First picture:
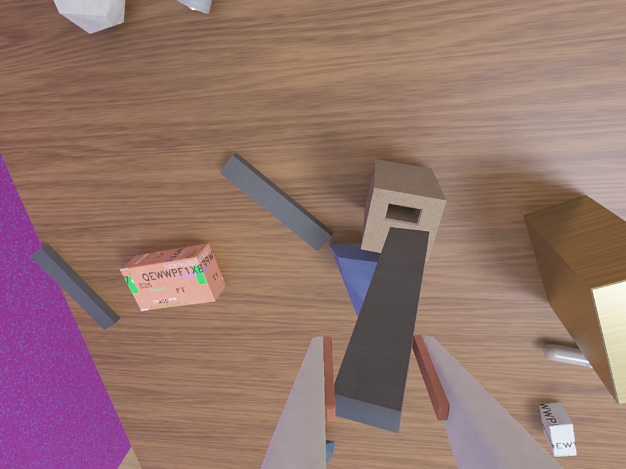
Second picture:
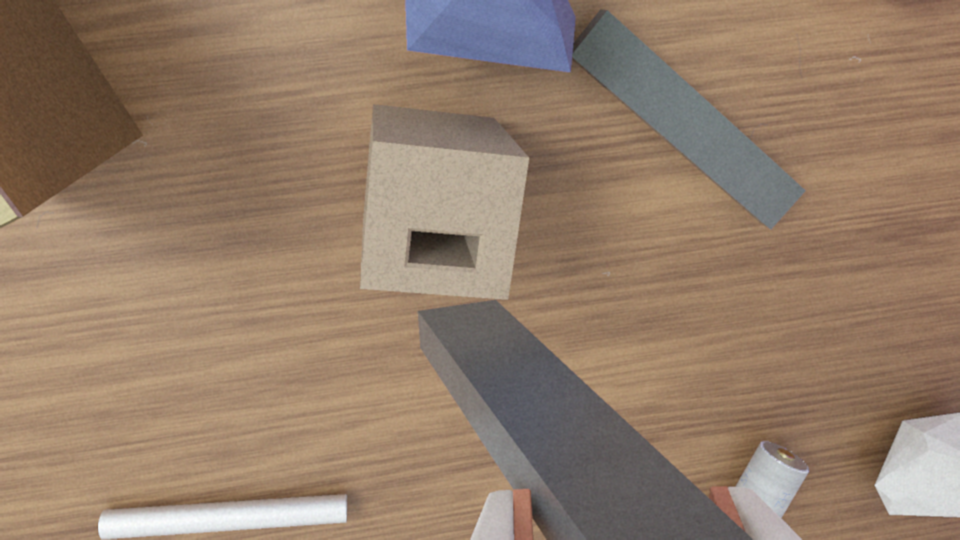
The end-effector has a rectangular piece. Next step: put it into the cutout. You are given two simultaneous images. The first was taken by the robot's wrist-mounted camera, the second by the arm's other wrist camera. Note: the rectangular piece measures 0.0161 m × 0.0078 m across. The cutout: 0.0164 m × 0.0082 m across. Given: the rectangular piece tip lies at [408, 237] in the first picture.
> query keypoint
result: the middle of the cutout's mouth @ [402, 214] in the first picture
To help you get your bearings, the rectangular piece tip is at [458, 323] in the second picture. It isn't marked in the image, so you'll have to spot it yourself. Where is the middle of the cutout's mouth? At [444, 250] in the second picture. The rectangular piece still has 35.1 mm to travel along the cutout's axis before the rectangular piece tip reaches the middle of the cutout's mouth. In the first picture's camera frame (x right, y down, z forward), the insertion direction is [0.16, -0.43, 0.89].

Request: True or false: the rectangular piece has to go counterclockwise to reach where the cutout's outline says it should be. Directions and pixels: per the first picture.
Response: False.
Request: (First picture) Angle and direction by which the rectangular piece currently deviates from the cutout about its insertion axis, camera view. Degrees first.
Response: 9° counterclockwise
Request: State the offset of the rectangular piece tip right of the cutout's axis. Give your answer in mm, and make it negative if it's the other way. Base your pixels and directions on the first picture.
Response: 1.0
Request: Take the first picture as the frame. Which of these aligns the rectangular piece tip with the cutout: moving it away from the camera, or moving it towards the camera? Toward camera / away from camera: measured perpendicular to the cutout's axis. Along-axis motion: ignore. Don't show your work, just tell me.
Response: away
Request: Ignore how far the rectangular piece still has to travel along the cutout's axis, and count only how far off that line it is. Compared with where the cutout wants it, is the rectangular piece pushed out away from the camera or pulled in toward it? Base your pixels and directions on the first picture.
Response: Pulled in
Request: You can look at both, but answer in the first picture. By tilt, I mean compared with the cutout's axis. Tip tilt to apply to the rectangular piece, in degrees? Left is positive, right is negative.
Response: +11°
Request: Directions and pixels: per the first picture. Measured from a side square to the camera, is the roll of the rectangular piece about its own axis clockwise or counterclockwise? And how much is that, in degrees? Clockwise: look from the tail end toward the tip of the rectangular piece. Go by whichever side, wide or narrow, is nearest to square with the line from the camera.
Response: 8° counterclockwise
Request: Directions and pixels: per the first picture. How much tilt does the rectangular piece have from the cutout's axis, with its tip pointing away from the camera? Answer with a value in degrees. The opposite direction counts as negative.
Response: -1
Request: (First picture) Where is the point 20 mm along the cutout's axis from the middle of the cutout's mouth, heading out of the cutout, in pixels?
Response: [405, 230]
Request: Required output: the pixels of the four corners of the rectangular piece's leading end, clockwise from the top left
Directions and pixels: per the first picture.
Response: [390, 226], [429, 231], [427, 247], [389, 242]
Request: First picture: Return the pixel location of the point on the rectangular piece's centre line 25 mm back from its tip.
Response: [400, 269]
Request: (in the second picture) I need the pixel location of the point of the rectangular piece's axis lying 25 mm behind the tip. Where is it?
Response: [497, 370]
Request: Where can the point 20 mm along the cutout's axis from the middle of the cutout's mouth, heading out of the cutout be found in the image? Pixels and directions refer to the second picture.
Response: [451, 279]
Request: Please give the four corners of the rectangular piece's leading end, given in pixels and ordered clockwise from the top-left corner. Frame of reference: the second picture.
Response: [417, 310], [495, 299], [497, 335], [420, 348]
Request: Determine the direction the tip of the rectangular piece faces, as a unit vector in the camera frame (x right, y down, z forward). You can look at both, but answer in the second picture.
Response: [-0.31, -0.25, 0.92]
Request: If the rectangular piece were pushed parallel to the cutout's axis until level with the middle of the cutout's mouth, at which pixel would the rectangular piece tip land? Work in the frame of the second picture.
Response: [444, 265]
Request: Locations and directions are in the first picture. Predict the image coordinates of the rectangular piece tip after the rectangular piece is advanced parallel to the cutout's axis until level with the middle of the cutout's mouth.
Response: [403, 207]
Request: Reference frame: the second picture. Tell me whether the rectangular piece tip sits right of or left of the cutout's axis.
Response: left
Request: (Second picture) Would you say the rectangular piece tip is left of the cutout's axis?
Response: yes
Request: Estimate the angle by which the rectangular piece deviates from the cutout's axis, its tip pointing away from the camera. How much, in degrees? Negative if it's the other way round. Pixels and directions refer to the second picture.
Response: 2
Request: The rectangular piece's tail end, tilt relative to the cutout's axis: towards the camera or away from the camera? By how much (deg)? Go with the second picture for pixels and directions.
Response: 2° towards
